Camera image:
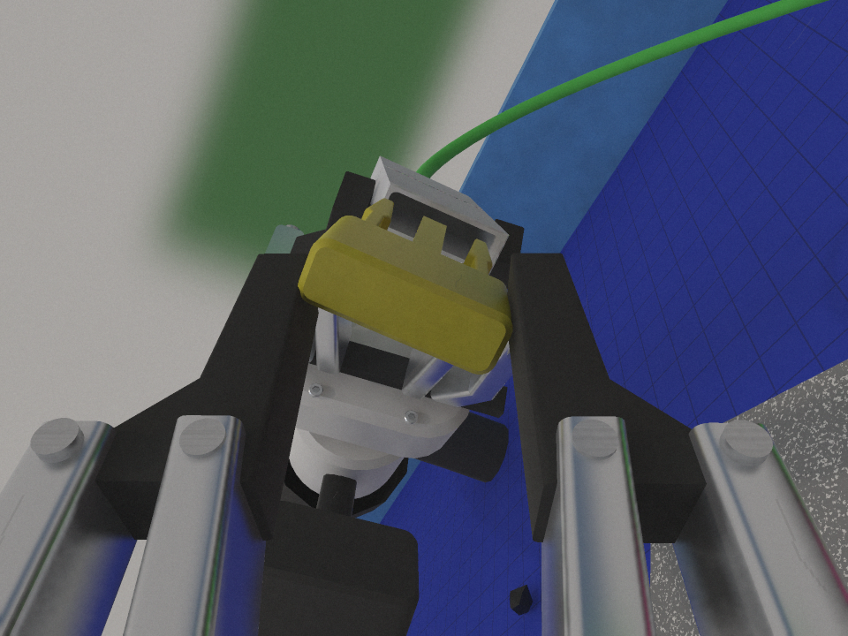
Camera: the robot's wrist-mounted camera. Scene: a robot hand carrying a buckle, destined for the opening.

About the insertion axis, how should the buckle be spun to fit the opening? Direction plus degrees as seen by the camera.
CW 1.5°
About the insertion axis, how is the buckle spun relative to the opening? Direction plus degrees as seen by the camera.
CCW 1.5°
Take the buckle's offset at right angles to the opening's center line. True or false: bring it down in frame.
True
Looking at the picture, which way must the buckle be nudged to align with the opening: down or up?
Down
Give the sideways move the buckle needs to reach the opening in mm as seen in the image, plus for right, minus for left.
+3.5 mm
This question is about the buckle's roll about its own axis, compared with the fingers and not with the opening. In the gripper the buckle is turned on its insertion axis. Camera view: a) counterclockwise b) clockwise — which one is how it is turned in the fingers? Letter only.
b
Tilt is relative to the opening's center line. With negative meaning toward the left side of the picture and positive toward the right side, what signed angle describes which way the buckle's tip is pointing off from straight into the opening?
+10.4°
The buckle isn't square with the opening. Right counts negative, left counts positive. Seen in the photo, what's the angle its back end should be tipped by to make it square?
-10.4°
